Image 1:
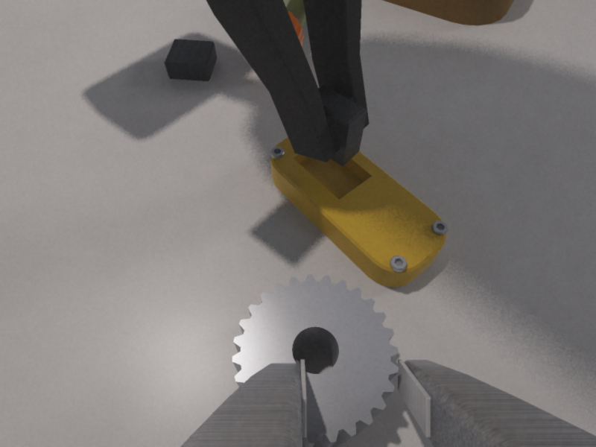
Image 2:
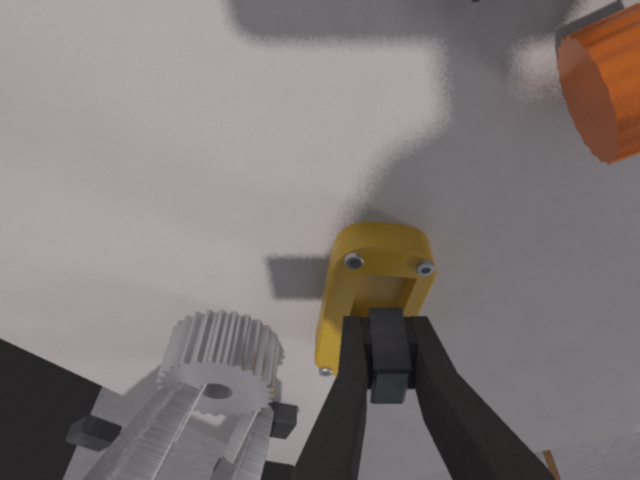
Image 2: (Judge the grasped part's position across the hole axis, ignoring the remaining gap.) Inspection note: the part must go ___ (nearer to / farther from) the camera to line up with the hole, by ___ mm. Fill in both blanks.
Farther from, 1.7 mm

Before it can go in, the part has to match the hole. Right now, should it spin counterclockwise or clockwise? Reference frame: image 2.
clockwise

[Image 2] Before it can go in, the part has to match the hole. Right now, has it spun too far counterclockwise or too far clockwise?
counterclockwise

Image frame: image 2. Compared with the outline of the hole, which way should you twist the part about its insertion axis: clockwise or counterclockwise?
Twist it clockwise.
